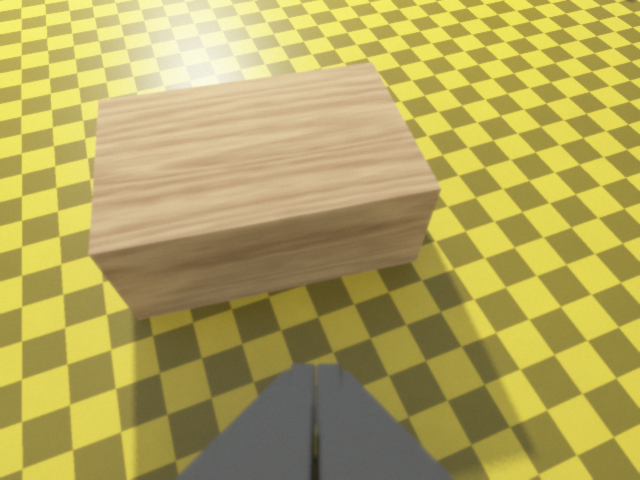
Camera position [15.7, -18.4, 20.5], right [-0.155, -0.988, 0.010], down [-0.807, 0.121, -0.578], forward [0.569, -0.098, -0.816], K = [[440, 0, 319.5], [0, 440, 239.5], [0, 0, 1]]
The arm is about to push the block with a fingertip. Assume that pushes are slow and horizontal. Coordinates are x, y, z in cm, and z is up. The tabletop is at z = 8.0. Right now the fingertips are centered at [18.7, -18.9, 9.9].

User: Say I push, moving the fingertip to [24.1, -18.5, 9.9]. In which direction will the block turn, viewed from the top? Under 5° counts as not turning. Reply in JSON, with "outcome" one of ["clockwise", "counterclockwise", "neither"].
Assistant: {"outcome": "neither"}
